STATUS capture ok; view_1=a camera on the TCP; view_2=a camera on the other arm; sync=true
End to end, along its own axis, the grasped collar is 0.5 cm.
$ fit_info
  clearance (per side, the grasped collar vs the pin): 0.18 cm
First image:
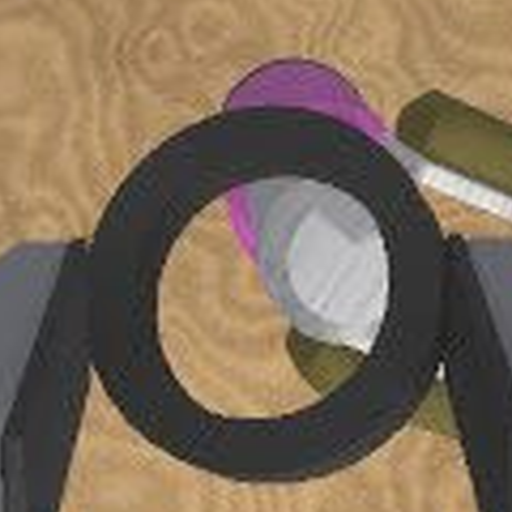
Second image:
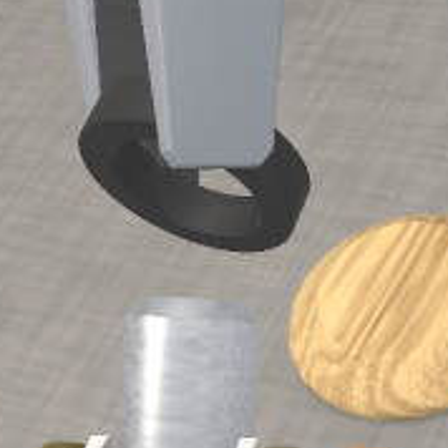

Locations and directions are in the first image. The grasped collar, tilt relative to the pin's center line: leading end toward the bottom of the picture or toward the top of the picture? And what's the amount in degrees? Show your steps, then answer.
Leading end at (278, 300)
10 mm back along its center line: (240, 267)
If it were straight, that would be at (286, 337)
The difference has a component of 65.4 px toward the top of the picture
At about 15.95 px/mm, that's 65.4 / 15.95 = 4.1 mm
Its back end leans asin(4.1 / 10) = 24° that way, so its leading end points toward the bottom of the picture
So: 24° down
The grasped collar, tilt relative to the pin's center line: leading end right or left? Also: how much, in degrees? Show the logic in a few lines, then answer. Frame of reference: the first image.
Leading end at (278, 300)
10 mm back along its center line: (240, 267)
If it were straight, that would be at (286, 337)
The difference has a component of 45.7 px left
At about 16.06 px/mm, that's 45.7 / 16.06 = 2.8 mm
Its back end leans asin(2.8 / 10) = 16° that way, so its leading end points right
So: 16° right
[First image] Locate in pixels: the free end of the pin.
(351, 261)
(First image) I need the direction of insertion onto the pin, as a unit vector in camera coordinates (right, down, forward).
[-0.07, -0.04, 1.00]
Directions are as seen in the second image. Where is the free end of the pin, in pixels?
(195, 298)
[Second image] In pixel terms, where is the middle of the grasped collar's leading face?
(185, 190)
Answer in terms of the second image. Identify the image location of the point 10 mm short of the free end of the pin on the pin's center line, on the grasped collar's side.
(200, 200)
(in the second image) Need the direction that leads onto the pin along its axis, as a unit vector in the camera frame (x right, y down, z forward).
[-0.06, 1.00, 0.03]
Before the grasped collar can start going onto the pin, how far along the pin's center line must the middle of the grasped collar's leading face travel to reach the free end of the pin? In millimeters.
11.4 mm
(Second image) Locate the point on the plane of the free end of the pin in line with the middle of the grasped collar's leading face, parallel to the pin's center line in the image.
(179, 297)
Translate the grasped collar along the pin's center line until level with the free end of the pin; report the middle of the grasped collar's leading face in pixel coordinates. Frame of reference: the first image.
(269, 264)
